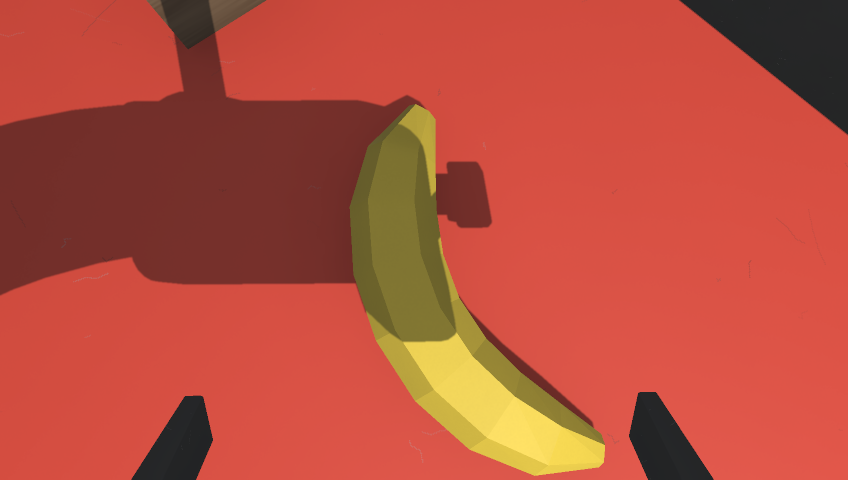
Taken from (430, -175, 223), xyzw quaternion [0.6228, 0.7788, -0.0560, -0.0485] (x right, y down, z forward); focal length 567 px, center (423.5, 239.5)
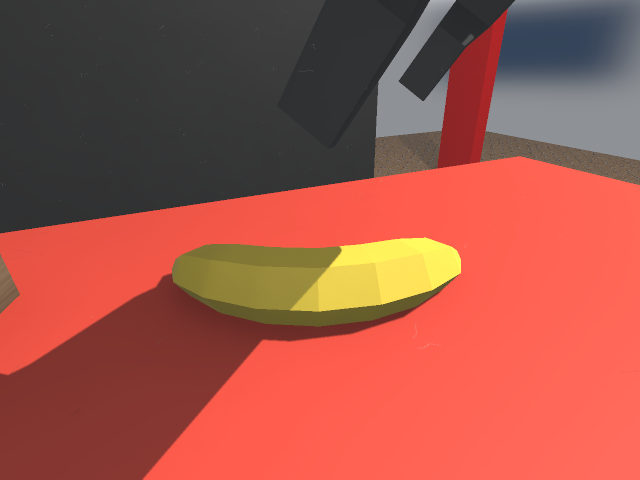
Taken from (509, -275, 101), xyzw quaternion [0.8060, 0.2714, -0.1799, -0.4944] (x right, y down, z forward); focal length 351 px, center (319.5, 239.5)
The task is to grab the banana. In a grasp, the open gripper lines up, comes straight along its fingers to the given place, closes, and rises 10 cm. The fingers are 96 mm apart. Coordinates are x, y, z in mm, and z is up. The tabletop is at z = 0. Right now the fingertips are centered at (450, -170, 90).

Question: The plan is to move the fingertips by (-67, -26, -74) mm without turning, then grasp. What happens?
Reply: It's held firmly, and lifts cleanly.

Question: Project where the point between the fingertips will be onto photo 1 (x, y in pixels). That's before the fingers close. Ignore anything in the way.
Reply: (392, 188)
